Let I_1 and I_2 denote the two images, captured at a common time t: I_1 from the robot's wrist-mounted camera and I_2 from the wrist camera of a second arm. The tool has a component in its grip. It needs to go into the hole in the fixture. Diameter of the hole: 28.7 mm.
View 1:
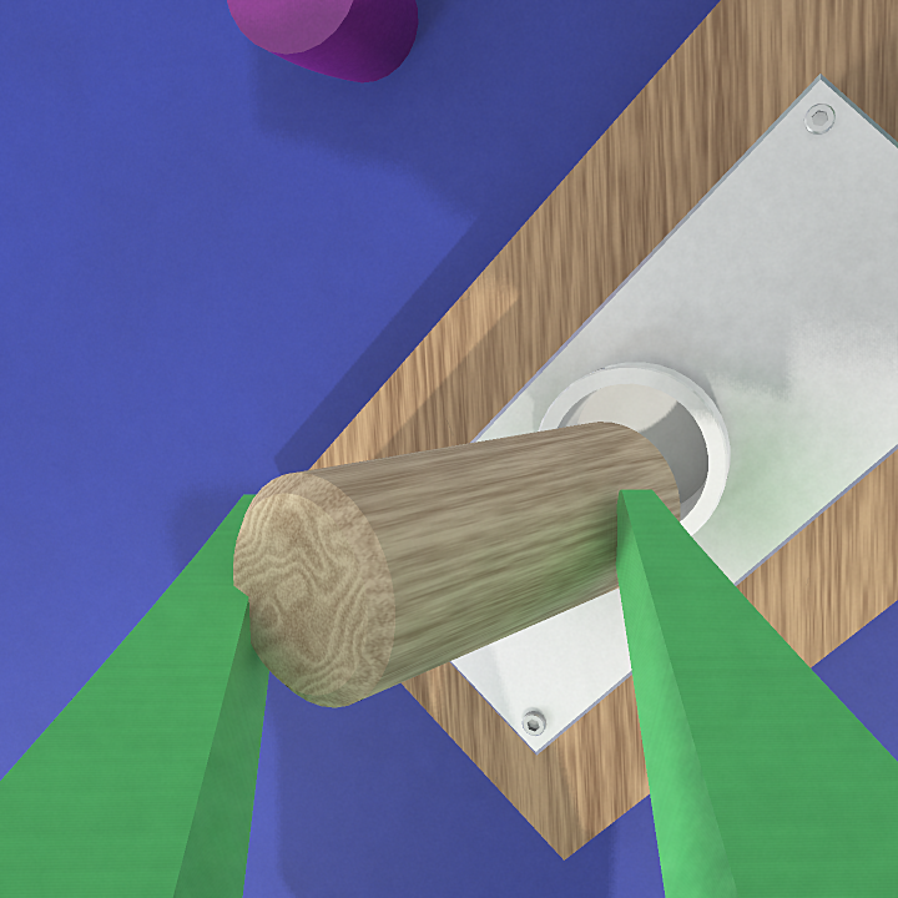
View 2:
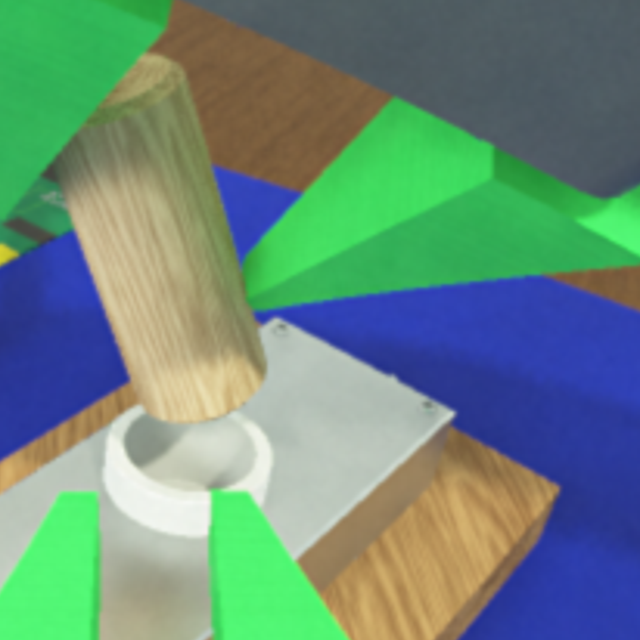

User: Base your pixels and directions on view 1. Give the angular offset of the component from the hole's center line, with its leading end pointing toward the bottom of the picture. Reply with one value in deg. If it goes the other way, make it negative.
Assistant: +1
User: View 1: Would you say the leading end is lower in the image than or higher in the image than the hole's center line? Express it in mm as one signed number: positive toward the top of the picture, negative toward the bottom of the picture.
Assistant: -3.4
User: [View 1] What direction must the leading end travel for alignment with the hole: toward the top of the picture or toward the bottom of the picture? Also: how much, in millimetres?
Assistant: up, 3.4 mm
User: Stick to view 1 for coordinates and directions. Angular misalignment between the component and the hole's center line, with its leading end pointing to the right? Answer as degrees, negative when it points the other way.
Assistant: +21
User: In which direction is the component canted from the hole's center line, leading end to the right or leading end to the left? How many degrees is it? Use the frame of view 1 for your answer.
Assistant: right, 21°
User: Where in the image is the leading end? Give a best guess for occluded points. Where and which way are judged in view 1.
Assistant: [611, 501]
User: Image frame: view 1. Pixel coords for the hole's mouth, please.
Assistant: [627, 461]
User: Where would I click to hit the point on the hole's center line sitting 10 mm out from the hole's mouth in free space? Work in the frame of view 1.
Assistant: [618, 471]
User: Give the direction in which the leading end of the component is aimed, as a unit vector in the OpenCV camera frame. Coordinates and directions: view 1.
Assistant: [0.65, -0.11, 0.75]
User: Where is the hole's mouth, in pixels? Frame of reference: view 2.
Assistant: [190, 446]
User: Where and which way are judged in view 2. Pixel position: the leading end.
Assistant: [204, 386]
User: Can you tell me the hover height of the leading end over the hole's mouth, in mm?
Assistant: 18.8 mm
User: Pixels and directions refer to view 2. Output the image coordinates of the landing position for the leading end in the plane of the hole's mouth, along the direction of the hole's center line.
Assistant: [193, 457]
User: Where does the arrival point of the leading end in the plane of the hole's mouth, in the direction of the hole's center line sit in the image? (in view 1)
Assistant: [628, 480]
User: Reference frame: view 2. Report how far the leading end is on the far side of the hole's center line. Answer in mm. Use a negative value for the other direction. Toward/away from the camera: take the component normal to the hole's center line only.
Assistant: -3.3
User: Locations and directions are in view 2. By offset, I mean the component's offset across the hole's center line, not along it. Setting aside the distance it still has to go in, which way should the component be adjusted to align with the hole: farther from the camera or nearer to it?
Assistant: Farther
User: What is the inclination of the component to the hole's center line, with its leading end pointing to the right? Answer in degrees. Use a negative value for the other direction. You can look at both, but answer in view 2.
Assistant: +21
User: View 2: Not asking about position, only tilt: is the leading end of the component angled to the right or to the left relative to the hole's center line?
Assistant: right
